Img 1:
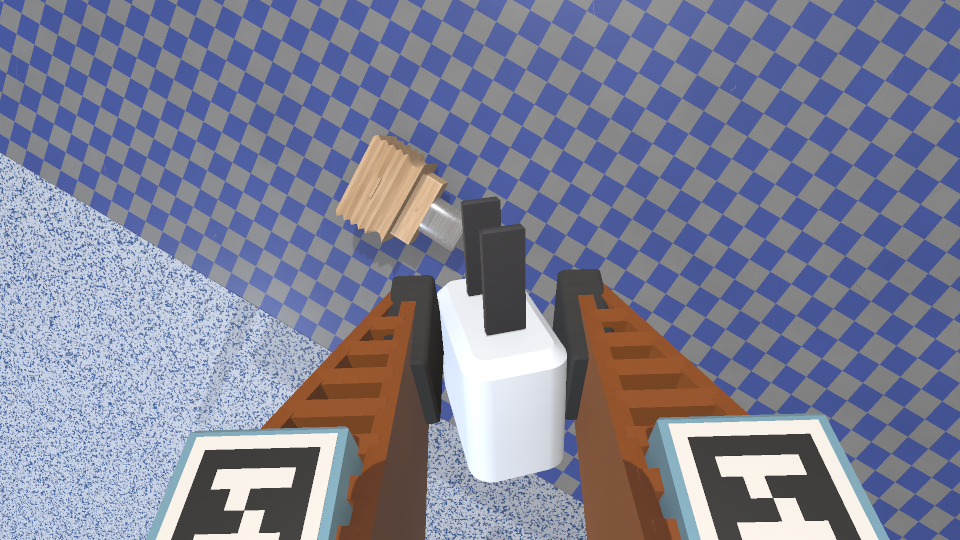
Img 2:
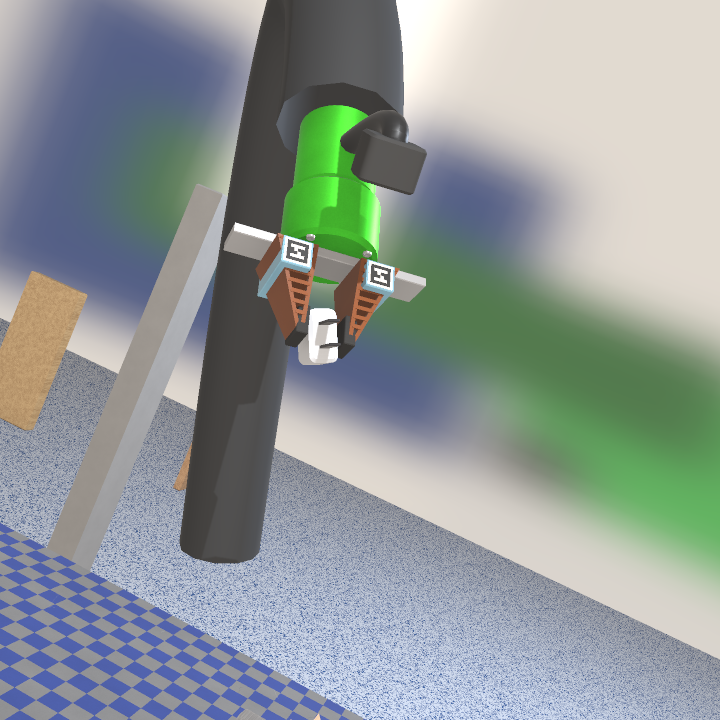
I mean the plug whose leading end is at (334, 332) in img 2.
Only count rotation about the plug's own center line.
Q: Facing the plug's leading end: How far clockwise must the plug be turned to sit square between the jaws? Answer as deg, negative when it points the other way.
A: 14
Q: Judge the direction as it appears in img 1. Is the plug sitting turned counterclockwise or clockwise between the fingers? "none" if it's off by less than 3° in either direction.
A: counterclockwise
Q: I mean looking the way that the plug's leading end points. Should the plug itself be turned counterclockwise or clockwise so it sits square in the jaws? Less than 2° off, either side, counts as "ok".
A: counterclockwise
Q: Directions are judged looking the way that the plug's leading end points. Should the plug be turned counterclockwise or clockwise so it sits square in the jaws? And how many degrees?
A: counterclockwise, 14°
